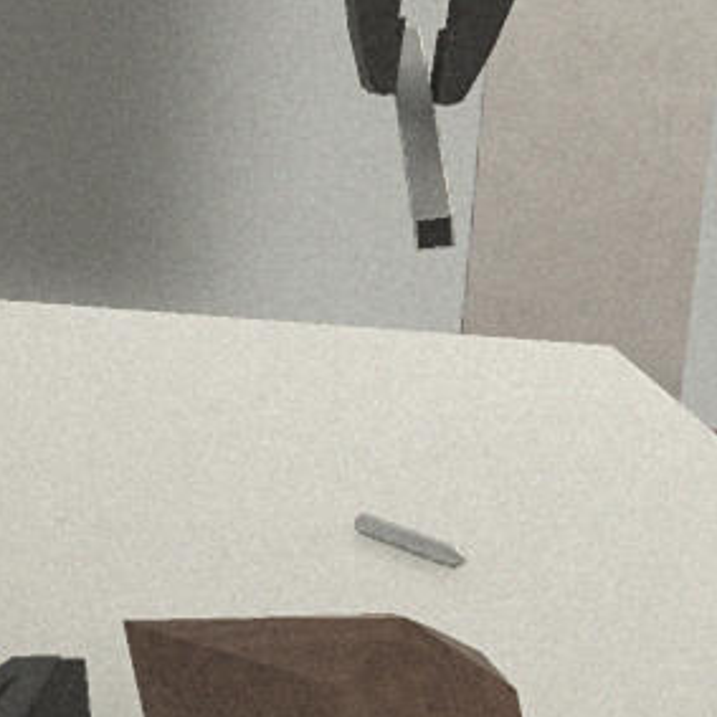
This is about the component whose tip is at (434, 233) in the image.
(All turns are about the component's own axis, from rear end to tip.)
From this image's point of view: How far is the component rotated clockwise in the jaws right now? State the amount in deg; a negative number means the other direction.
-18

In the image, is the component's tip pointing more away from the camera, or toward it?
Toward

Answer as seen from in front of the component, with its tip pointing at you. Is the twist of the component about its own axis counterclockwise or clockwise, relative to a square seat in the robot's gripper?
Counterclockwise

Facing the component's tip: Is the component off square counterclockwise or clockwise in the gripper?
Counterclockwise
